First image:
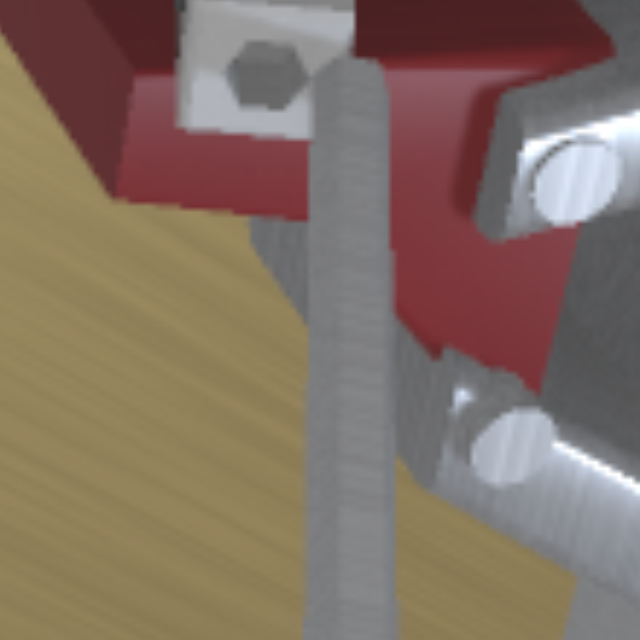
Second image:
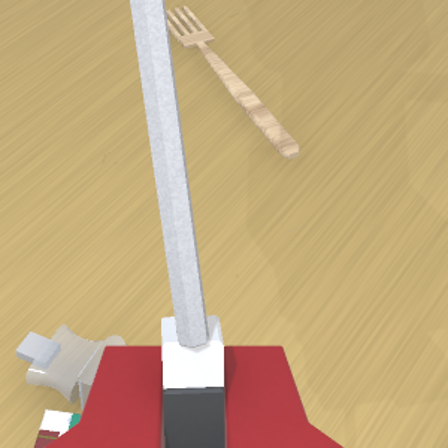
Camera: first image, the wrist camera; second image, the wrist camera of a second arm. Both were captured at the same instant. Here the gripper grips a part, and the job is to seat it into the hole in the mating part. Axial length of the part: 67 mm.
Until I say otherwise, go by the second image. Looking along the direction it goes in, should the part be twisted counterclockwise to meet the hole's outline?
Yes.

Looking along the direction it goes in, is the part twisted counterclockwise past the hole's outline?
No.

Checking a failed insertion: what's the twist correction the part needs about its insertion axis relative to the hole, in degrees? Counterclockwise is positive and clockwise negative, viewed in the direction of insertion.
9°

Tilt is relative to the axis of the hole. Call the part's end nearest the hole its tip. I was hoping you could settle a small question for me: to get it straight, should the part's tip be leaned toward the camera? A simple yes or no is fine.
No

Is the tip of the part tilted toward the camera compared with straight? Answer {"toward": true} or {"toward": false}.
{"toward": true}

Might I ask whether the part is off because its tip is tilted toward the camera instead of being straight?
Yes

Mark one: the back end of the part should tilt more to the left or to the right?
right

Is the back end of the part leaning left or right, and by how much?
Left, 6°

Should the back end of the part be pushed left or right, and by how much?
Right, 6°

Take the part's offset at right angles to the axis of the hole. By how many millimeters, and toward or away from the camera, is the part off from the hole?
3.6 mm toward the camera.
